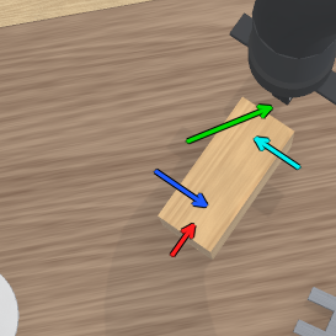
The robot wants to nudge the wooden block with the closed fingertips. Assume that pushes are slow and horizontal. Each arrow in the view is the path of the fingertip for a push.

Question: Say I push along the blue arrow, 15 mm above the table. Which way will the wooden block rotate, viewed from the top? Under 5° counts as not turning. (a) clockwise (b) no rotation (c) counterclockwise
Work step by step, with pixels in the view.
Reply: The push goes from (156, 171) to (205, 204).
In the view, it goes mostly right.
The center of mass is at (227, 180).
The push's line passes below the center of mass.
Pushing right, below the center of mass, turns it counterclockwise.
Answer: c
